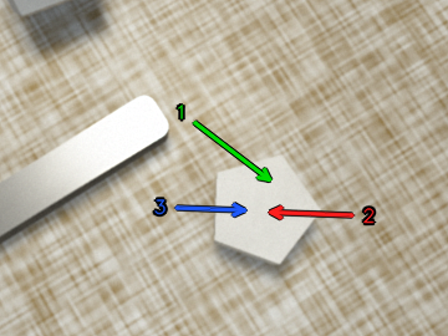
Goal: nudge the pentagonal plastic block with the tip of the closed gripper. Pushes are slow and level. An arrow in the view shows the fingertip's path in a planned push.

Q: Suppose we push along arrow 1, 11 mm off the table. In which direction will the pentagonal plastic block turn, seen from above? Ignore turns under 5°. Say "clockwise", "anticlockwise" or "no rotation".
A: clockwise
